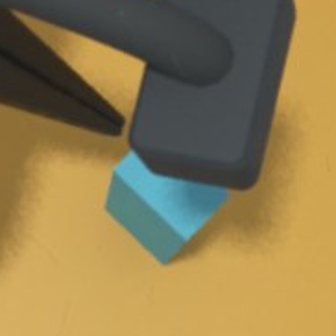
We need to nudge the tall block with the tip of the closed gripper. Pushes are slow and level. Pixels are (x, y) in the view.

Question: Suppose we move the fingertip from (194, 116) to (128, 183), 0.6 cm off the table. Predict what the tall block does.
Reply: It slides, and turns counterclockwise by about 25° (seen from above).
